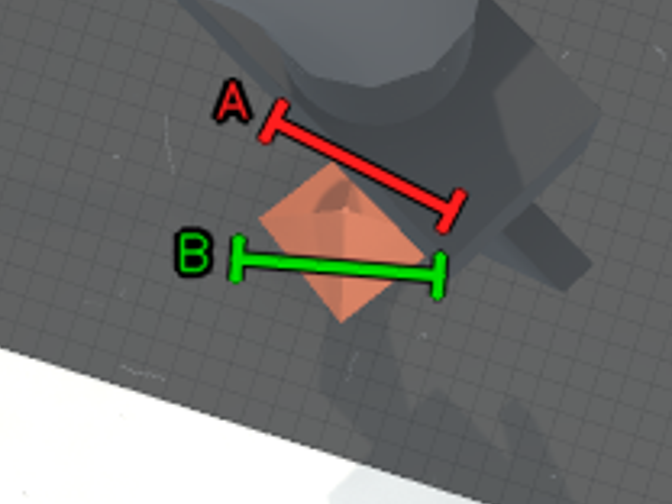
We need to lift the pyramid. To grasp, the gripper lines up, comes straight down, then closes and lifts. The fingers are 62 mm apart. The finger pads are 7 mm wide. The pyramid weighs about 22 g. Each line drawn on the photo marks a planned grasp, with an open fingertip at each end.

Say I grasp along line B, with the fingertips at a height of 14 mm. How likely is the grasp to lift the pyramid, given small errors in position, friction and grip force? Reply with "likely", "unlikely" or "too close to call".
unlikely
